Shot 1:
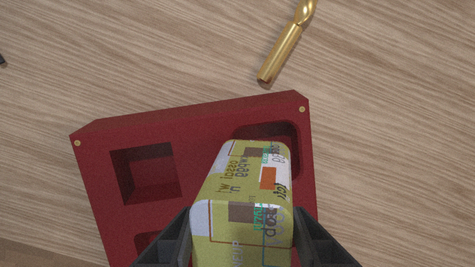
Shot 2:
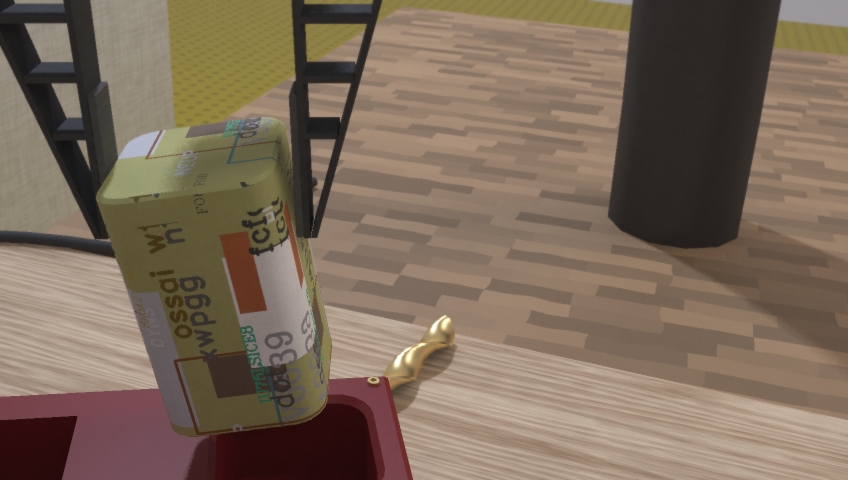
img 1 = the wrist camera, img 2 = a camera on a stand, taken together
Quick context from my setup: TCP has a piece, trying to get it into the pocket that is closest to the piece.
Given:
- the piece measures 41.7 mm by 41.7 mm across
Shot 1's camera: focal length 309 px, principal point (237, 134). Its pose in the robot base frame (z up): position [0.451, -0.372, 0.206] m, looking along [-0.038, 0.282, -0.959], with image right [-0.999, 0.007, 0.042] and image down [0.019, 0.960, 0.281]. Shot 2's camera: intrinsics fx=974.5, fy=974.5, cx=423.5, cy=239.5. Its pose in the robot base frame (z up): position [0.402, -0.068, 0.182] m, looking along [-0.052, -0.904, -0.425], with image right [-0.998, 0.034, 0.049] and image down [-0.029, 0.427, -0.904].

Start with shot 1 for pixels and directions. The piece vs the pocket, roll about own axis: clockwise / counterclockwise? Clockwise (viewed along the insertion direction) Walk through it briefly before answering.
Across its tip, its midline runs from (223, 169) to (287, 173)
Matched to the pocket, that would run from (223, 173) to (287, 169)
So it's rolled about 8° clockwise
=> clockwise
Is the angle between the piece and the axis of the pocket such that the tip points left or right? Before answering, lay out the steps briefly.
Tip at (254, 171)
50 mm back along its center line: (245, 219)
If it were straight, that would be at (265, 214)
The difference has a component of 20.6 px left
At about 2.15 px/mm, that's 20.6 / 2.15 = 9.6 mm
Its tail end leans asin(9.6 / 50) = 11° that way, so its tip points right
=> right
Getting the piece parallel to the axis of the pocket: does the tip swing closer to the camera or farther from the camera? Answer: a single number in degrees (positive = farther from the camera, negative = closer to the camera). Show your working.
Tip at (254, 171)
50 mm back along its center line: (245, 219)
If it were straight, that would be at (265, 214)
The difference has a component of 0.2 px farther from the camera
At about 1.9 px/mm, that's 0.2 / 1.9 = 0.1 mm
Its tail end leans asin(0.1 / 50) = 0° that way
=> 0
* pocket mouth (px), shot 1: (267, 156)
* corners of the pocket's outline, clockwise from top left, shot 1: (229, 130), (296, 120), (302, 181), (239, 190)
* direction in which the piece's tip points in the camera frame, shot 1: [0.14, -0.33, 0.93]
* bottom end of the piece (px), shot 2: (255, 383)
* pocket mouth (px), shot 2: (294, 444)
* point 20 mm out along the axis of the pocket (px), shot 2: (294, 386)
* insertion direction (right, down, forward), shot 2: [-0.05, 0.90, 0.42]
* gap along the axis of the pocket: 21.6 mm
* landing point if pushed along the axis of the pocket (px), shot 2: (257, 447)
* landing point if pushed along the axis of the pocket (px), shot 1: (251, 158)
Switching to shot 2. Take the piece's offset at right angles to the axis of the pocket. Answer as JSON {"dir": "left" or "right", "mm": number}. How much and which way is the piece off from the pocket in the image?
{"dir": "left", "mm": 10.5}
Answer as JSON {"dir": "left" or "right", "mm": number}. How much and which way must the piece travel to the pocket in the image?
{"dir": "right", "mm": 10.5}
